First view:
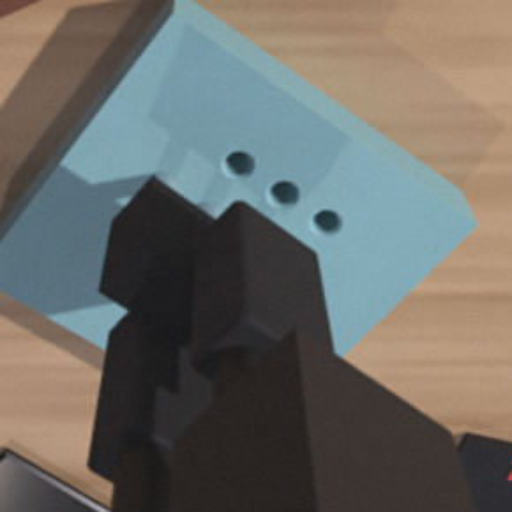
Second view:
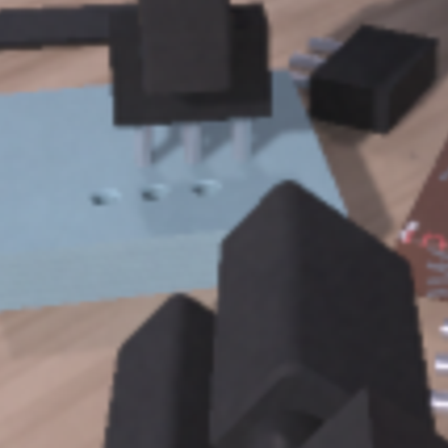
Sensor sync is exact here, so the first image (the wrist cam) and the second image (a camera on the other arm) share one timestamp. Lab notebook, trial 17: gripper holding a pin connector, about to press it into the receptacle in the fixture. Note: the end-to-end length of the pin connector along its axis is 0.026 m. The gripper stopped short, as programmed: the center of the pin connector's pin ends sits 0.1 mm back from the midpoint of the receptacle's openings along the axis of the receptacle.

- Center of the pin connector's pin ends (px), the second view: x=193, y=159
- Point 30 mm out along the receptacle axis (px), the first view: x=299, y=327
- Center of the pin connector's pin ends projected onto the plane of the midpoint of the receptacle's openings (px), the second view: x=193, y=160
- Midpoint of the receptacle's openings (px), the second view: x=155, y=192
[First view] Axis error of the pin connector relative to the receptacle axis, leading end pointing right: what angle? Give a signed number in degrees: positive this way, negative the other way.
0
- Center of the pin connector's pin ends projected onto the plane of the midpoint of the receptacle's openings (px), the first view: x=206, y=211
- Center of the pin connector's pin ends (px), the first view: x=206, y=212
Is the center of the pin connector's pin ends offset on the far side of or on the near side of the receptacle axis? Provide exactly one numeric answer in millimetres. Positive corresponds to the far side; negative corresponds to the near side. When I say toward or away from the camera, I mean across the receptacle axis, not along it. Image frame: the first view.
2
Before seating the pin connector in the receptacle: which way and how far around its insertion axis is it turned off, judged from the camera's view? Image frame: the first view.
clockwise 3°
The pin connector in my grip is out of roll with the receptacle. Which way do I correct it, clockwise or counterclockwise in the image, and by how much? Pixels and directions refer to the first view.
Counterclockwise, by 3°.
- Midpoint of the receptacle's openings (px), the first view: x=282, y=194
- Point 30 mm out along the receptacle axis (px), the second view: x=145, y=19
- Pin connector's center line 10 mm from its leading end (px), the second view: x=191, y=105
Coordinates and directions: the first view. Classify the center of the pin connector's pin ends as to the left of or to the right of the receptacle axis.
Left
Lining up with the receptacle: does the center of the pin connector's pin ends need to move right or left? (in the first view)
Right
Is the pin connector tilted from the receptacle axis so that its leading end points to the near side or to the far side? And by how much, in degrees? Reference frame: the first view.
0°
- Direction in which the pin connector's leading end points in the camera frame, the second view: [0.02, 0.89, 0.45]
